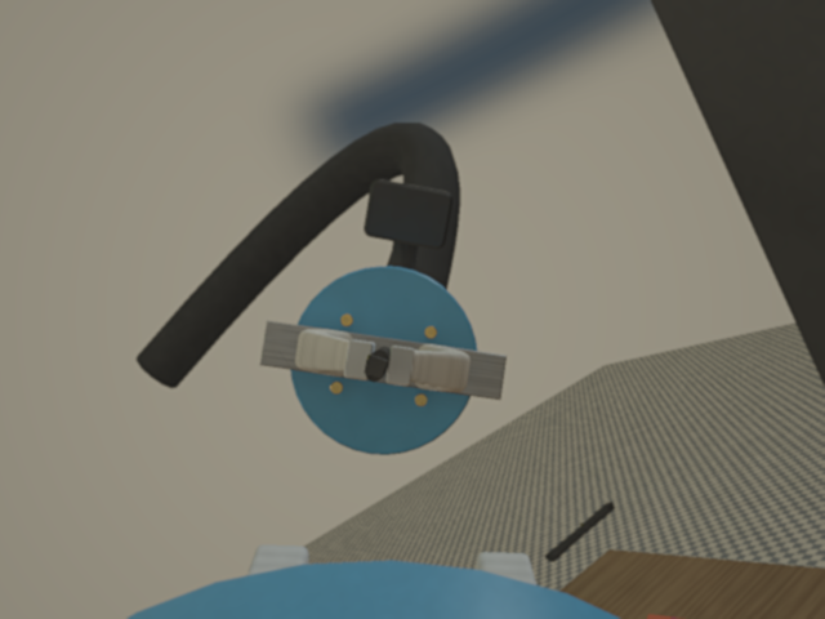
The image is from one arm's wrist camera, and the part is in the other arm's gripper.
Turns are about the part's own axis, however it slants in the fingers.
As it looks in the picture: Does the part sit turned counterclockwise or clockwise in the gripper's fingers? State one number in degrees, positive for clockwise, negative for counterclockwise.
+12

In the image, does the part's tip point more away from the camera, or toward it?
Toward

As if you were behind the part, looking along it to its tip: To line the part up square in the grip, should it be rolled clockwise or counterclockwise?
Clockwise
